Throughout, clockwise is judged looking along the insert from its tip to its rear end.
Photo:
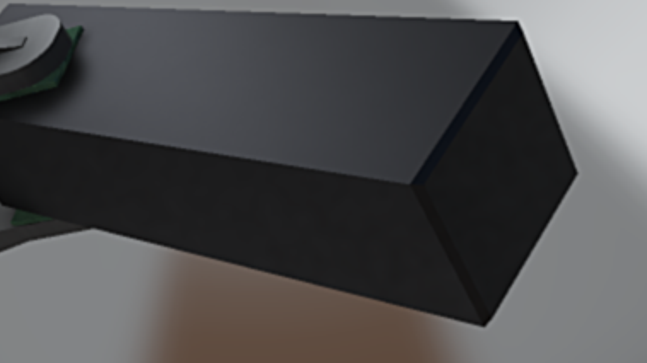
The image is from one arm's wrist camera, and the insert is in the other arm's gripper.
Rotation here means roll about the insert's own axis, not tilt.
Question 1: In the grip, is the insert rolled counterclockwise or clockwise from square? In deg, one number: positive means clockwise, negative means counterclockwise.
0
